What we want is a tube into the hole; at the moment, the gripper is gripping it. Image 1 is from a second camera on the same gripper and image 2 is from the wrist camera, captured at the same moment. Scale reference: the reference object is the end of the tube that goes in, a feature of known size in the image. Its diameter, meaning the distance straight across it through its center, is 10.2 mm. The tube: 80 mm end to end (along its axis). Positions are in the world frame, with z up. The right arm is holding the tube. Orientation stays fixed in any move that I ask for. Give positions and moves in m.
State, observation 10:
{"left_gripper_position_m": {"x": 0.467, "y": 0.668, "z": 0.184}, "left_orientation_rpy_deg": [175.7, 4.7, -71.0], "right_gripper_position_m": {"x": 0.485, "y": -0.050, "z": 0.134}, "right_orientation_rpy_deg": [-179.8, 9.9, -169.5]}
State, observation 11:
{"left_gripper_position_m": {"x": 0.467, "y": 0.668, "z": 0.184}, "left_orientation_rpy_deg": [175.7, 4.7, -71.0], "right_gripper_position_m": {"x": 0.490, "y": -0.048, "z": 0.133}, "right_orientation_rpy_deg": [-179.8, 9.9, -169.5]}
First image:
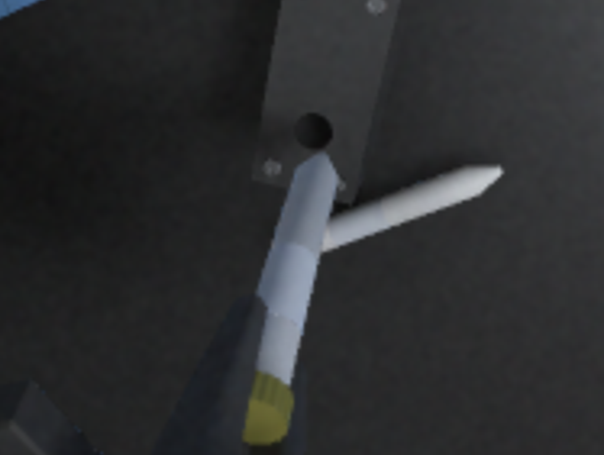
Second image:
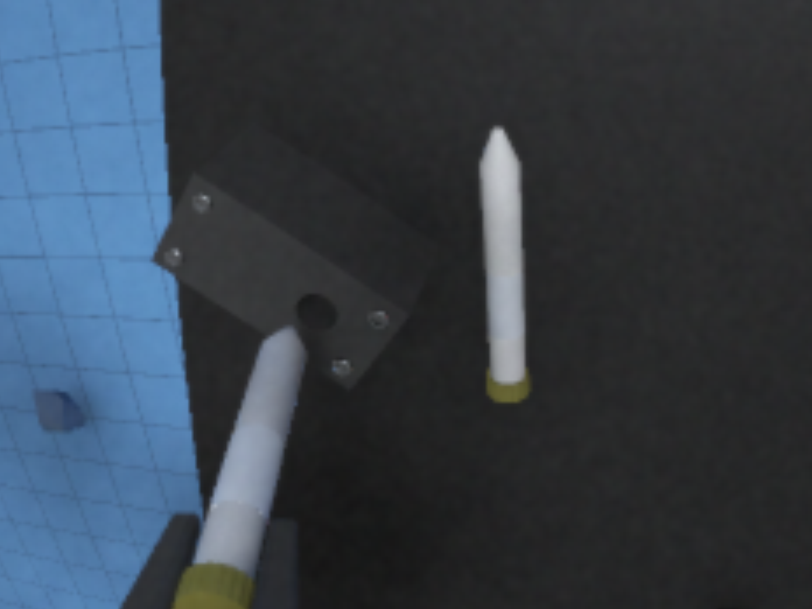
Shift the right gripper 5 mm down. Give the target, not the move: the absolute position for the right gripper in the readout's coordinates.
{"x": 0.490, "y": -0.048, "z": 0.128}

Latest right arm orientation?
[-179.8, 9.9, -169.5]

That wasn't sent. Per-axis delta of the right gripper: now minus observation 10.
{"x": 0.005, "y": 0.002, "z": -0.001}

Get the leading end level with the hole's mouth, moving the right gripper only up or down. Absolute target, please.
{"x": 0.490, "y": -0.048, "z": 0.112}
